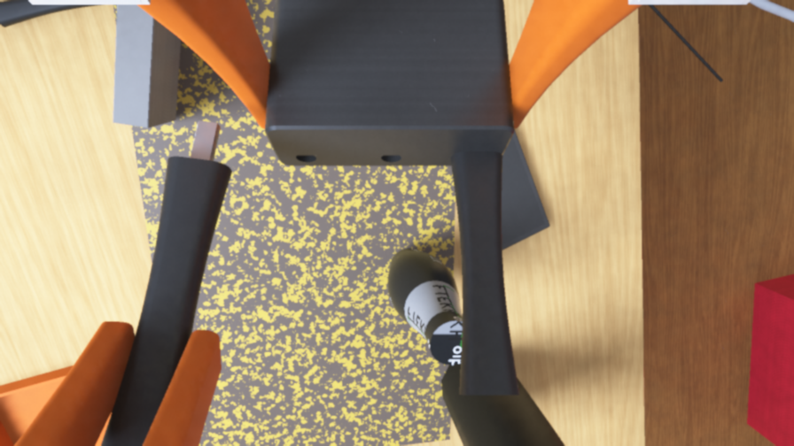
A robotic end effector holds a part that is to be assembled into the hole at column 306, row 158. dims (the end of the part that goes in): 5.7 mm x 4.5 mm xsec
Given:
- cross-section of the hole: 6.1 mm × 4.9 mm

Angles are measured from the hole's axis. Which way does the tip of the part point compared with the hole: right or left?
Right

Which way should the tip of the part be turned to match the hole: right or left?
Left

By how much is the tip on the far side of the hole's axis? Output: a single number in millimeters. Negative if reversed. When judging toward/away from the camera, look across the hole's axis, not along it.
-15.1

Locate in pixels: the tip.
(209,124)

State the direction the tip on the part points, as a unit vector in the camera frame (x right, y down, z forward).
[0.09, -0.95, 0.29]

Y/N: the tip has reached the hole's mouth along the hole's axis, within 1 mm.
Yes

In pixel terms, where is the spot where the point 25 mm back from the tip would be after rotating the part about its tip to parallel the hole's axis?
(198,215)

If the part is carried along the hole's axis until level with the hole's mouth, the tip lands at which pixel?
(209,123)

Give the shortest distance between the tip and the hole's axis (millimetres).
30.8
